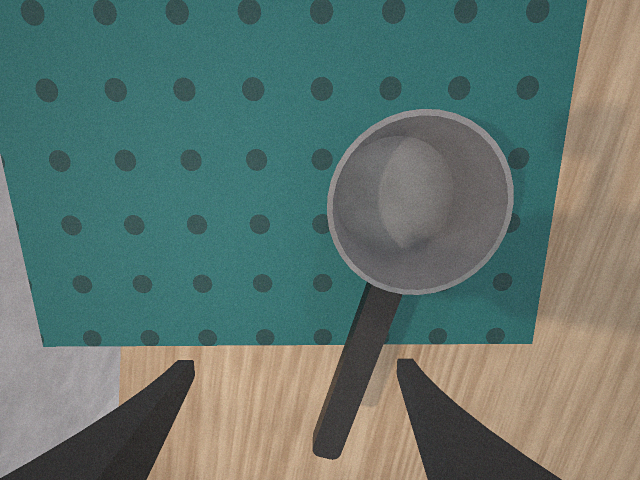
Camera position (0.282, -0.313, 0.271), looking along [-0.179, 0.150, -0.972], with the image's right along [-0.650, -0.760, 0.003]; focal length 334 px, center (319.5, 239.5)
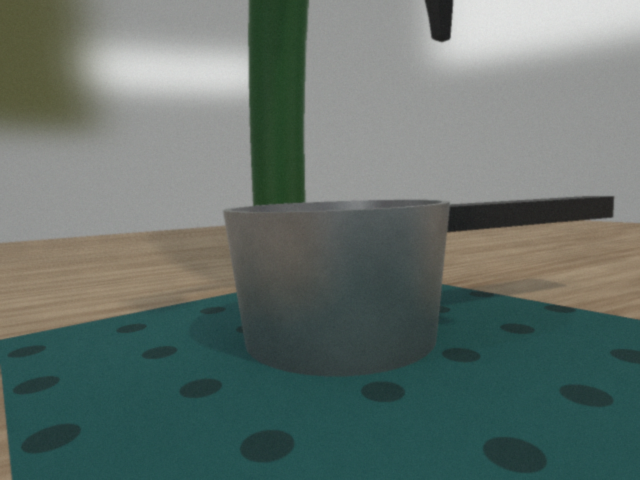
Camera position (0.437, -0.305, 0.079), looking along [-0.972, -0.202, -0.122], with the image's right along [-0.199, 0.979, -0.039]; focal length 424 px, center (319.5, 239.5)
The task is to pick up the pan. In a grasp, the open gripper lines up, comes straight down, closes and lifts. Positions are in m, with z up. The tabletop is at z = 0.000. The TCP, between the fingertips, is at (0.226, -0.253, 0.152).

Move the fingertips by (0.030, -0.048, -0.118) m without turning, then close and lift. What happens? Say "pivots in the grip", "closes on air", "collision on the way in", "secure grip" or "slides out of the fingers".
secure grip
